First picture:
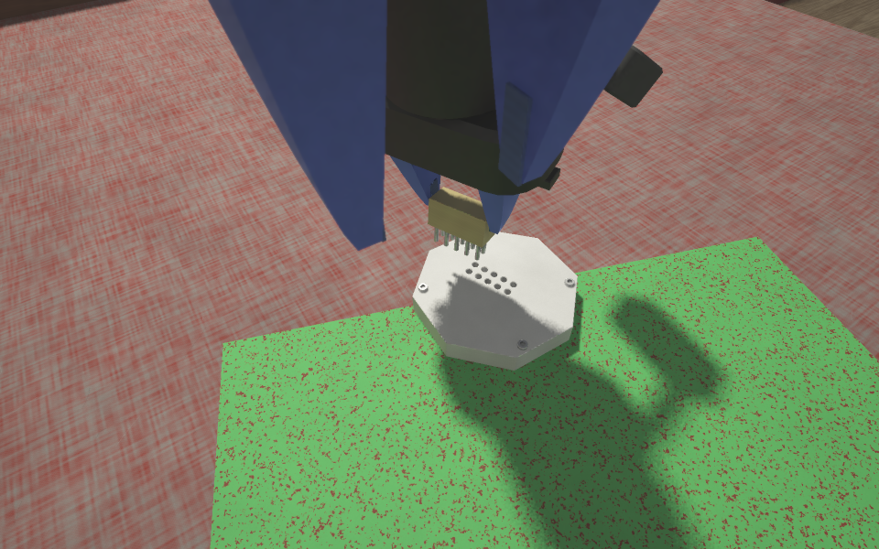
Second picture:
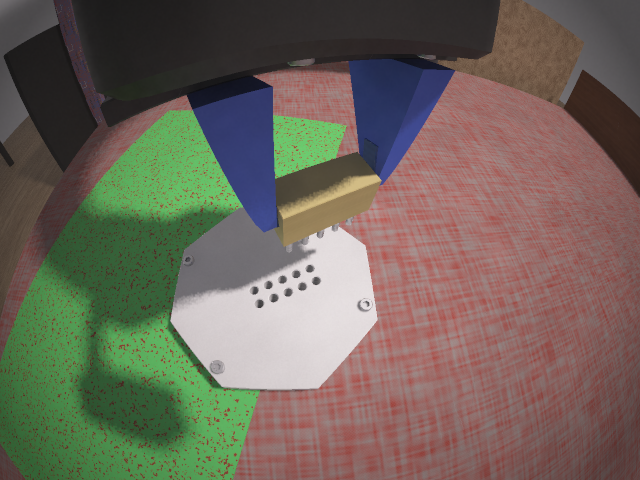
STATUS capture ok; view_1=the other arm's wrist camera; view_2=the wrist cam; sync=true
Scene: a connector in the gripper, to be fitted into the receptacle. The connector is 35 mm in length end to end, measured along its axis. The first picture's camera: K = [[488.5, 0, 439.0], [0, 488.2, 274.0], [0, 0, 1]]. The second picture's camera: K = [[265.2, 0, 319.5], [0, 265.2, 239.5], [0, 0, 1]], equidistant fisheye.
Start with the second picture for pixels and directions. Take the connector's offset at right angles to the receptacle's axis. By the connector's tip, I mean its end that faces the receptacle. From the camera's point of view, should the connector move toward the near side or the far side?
Toward the near side.

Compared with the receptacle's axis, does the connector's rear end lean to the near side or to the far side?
Near side

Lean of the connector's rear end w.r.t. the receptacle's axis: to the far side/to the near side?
Near side

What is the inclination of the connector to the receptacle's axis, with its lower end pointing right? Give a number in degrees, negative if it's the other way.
-3

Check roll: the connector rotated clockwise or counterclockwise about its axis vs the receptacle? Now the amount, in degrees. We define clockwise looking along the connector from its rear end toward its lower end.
Counterclockwise, 4°

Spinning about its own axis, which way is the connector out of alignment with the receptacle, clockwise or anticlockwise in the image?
It's out anticlockwise.

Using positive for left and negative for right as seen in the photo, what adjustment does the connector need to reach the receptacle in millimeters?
+16.6 mm

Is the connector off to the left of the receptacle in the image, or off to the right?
It's off to the right.
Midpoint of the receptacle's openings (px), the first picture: [491, 277]
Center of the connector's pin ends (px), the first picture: [459, 246]
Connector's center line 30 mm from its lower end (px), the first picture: [463, 209]
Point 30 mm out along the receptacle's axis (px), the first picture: [494, 247]
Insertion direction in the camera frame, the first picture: [0.02, 0.66, 0.75]
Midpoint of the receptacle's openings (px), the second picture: [284, 285]
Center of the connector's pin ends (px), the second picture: [315, 228]
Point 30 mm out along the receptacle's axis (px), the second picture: [279, 256]
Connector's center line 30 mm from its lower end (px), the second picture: [323, 188]
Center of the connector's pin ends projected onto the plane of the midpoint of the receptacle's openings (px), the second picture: [314, 257]
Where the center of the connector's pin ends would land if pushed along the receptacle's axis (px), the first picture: [458, 272]
